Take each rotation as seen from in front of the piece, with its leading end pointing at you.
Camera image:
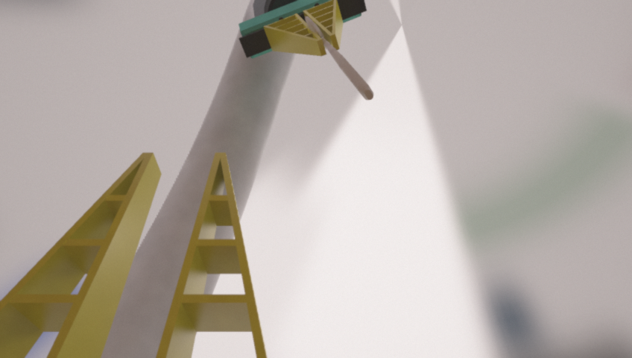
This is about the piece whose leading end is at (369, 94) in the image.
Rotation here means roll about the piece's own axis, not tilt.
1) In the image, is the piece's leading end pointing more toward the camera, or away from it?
Toward
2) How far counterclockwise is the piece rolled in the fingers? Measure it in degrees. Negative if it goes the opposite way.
17
